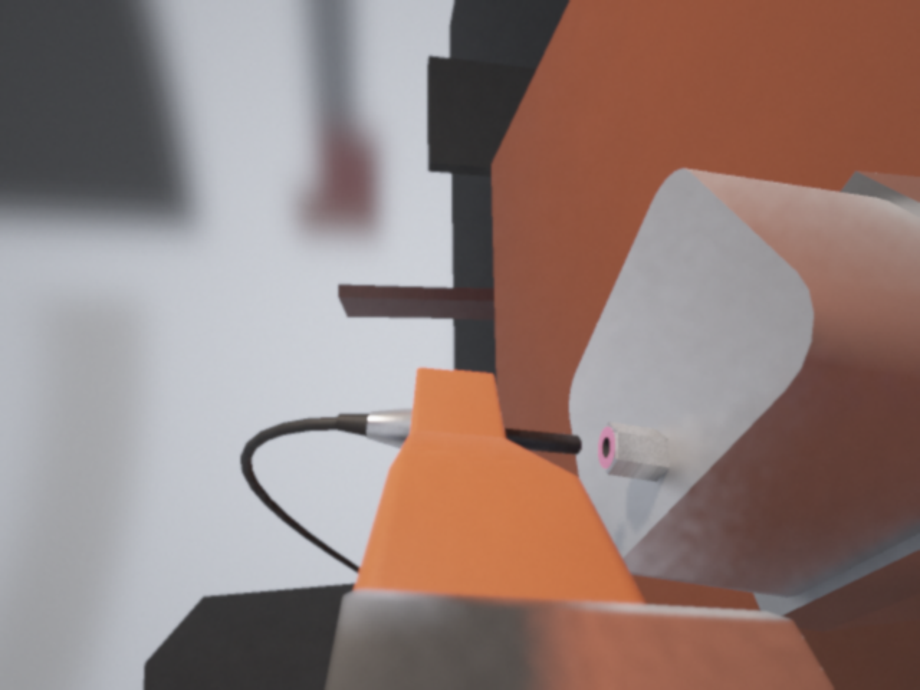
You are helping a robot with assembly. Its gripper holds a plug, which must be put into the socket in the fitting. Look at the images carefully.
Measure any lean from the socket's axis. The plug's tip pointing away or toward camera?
away
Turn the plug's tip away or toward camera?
toward
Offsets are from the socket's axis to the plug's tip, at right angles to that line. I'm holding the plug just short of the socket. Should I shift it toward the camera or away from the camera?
I should shift it toward the camera.
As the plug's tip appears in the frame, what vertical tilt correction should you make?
Tip tilted down
